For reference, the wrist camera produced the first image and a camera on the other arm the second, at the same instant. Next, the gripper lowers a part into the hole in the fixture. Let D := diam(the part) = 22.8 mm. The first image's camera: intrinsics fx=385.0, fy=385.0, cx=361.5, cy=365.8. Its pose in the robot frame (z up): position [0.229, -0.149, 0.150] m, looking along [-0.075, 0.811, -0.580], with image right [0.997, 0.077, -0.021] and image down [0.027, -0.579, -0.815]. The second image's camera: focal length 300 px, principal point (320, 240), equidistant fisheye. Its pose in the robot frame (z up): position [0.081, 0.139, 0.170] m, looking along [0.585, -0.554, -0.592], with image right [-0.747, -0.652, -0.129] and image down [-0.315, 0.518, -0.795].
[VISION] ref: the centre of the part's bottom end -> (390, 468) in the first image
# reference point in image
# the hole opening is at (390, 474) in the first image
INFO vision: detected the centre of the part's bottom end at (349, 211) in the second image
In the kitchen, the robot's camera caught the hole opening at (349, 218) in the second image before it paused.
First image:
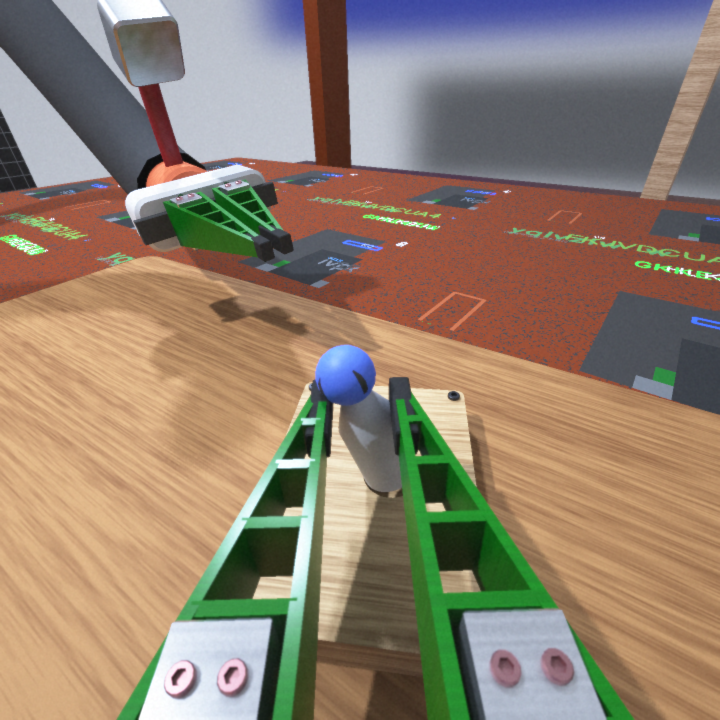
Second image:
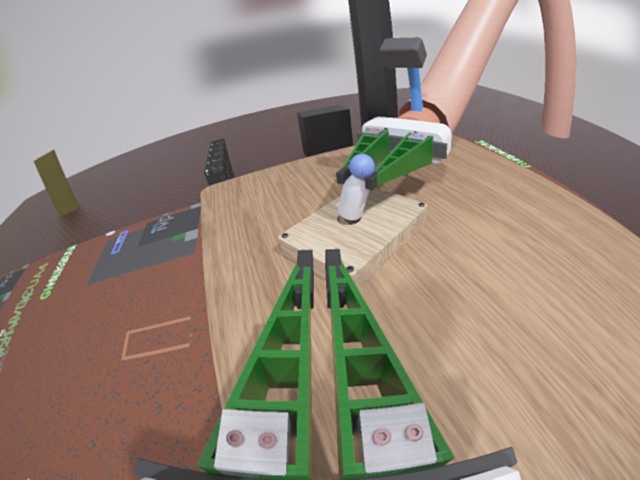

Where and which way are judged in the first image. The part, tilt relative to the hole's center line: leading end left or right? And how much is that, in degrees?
18.7° right
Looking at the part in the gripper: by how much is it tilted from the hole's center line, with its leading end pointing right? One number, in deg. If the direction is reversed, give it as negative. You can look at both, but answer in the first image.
18.7
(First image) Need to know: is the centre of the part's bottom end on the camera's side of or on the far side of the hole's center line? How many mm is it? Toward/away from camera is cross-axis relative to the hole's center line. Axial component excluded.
1.9 mm to the camera's side
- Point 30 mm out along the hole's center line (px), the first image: (392, 422)
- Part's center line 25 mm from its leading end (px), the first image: (370, 427)
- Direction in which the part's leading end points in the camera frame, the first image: [0.34, 0.77, 0.54]
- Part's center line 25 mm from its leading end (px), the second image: (355, 190)
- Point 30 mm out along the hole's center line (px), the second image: (346, 189)
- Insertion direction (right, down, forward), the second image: [0.13, 0.80, 0.59]
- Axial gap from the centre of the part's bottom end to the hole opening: 6.0 mm
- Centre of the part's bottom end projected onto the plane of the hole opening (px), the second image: (350, 217)
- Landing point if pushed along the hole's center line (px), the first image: (390, 478)
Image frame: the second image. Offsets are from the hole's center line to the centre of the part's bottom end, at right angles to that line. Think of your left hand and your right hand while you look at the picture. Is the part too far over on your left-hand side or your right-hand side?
It's too far over on the right-hand side.
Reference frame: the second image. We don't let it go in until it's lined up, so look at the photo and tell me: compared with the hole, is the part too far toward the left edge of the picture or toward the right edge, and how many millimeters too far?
Toward the right edge, 1.1 mm
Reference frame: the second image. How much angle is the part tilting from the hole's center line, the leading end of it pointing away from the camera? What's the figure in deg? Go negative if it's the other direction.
11.1
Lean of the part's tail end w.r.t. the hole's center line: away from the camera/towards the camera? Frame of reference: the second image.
Towards
